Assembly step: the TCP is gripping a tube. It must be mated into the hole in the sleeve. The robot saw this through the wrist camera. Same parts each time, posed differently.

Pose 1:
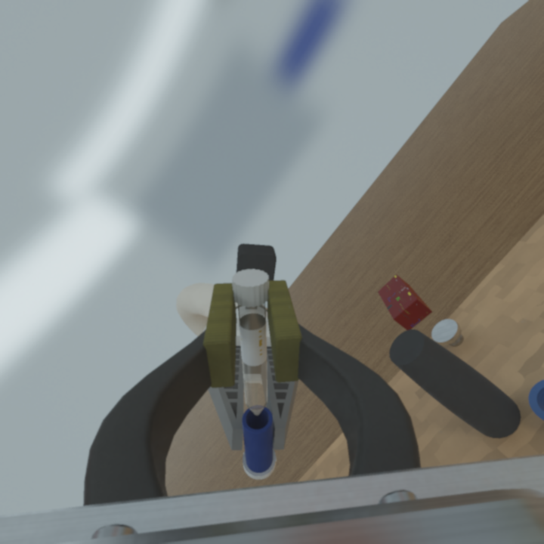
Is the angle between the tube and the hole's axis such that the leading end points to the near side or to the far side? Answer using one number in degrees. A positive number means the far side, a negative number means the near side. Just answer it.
0

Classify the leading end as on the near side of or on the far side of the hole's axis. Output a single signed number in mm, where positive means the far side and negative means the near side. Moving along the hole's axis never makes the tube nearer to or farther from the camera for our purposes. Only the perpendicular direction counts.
0.0

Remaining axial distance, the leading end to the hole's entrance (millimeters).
3.9 mm

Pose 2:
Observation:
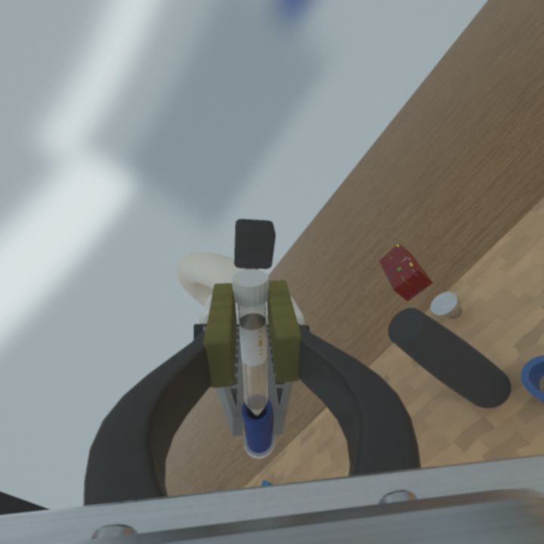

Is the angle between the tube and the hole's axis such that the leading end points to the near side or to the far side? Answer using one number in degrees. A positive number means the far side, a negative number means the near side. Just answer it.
-8

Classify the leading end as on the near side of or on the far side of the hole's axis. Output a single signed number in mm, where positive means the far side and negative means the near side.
-4.0

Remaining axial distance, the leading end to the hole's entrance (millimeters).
3.5 mm

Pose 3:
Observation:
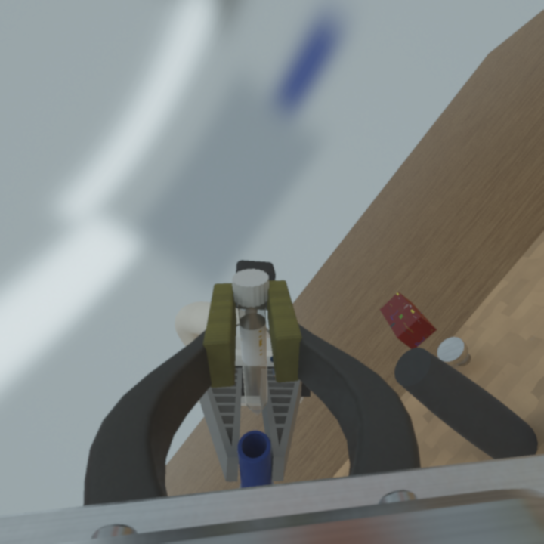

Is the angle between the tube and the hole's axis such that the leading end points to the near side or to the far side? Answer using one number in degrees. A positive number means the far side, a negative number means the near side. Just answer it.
4

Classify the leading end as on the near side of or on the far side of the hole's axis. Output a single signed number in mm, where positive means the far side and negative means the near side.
11.2

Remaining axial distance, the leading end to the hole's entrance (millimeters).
5.4 mm

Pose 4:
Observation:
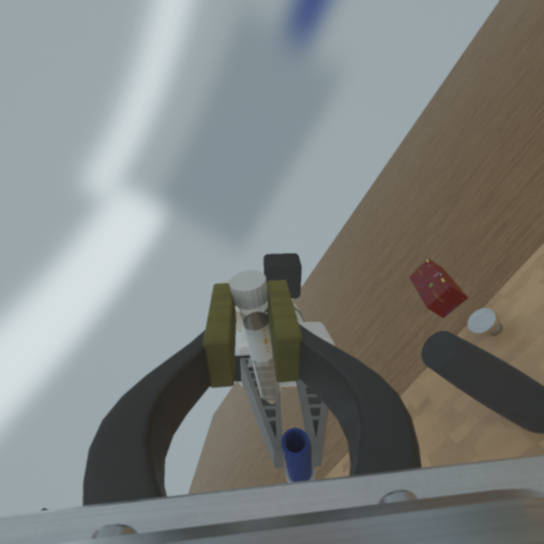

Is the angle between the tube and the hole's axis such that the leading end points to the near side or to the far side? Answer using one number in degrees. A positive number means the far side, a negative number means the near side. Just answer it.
1

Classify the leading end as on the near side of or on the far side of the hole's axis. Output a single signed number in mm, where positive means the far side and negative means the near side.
5.5

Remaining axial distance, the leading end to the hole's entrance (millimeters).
28.9 mm

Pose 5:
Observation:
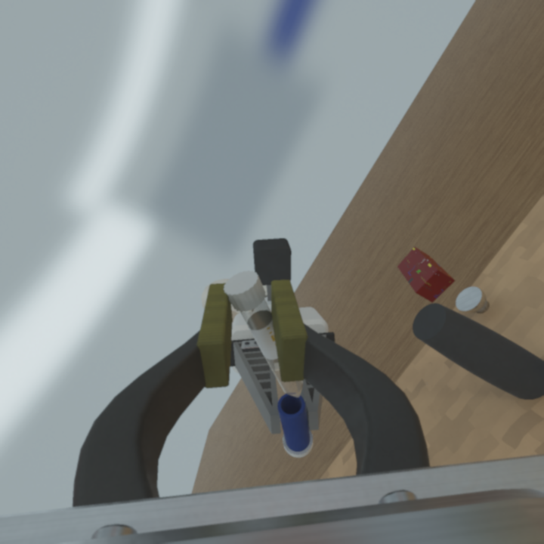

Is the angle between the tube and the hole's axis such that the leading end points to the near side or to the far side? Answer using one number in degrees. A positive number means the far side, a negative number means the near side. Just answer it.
3

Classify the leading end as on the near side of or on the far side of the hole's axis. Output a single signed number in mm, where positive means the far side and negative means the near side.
-4.1

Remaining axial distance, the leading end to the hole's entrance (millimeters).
12.5 mm

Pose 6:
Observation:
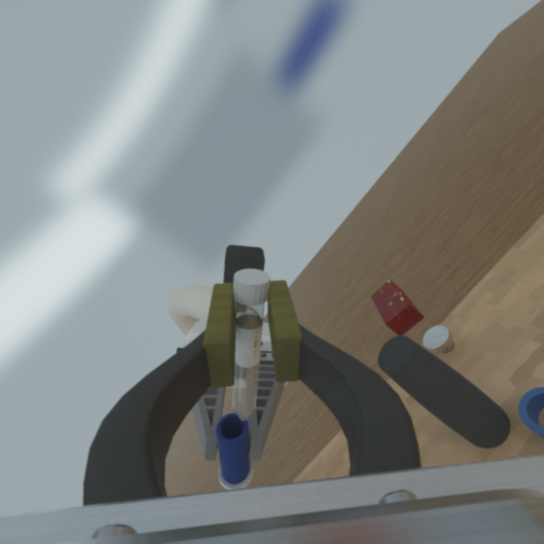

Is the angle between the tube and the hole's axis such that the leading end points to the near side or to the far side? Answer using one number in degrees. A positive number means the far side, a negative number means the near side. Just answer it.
-2

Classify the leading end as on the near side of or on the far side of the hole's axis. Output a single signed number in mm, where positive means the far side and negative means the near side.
1.8

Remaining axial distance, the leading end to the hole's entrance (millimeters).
2.1 mm

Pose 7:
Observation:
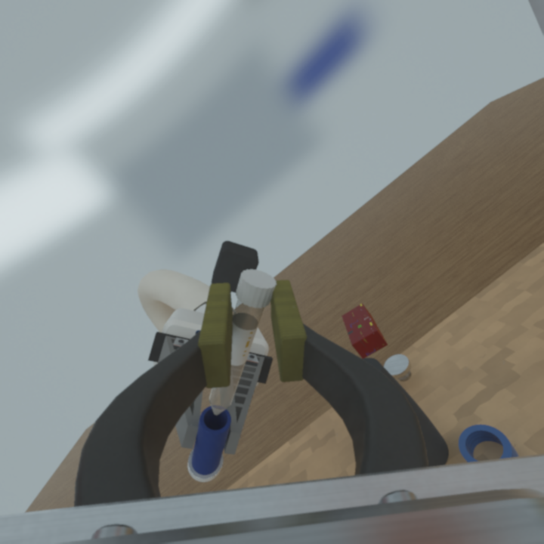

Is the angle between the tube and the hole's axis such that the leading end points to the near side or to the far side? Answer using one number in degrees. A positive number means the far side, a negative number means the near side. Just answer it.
0

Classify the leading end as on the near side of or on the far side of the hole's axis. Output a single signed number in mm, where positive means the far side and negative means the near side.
0.3

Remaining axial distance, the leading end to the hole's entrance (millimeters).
3.8 mm

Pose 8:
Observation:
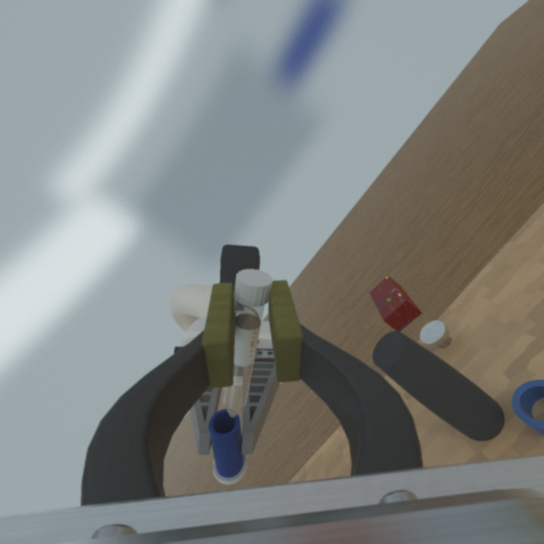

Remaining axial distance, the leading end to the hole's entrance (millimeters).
4.3 mm
